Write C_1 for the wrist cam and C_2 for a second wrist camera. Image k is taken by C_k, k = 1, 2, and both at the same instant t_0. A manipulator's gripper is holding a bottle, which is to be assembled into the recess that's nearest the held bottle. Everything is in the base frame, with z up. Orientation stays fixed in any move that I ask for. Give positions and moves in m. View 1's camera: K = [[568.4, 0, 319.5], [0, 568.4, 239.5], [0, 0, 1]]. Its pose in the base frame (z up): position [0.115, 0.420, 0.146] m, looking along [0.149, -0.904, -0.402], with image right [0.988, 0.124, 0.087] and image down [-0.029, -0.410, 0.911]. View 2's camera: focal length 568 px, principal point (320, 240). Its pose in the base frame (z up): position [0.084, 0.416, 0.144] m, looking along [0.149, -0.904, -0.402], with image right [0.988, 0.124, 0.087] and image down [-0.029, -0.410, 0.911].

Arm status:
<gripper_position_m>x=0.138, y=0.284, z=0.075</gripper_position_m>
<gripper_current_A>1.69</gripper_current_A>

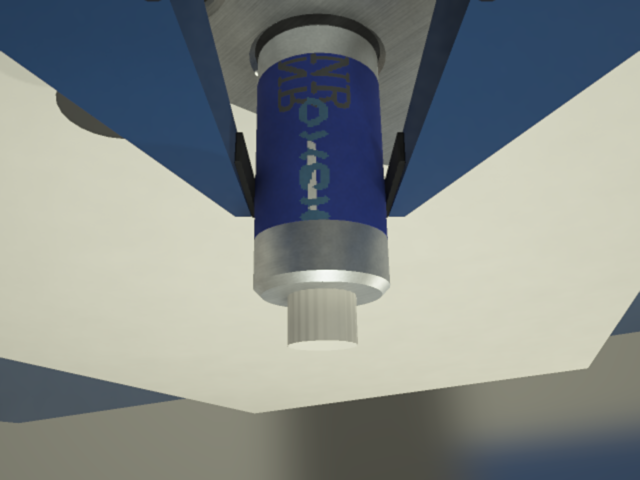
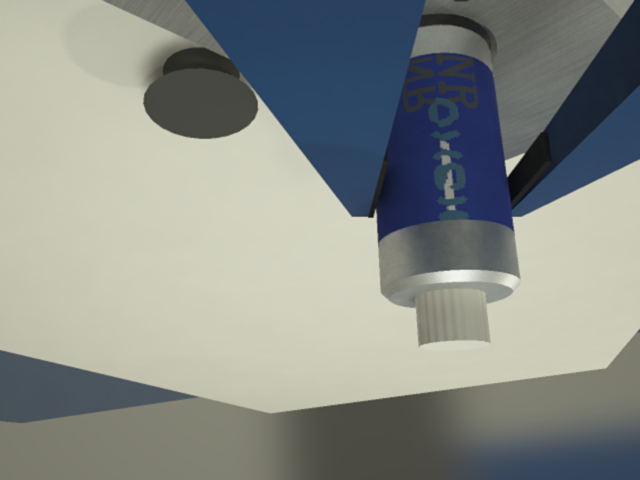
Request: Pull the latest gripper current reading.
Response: 1.69 A
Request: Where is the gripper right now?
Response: x=0.138, y=0.284, z=0.075
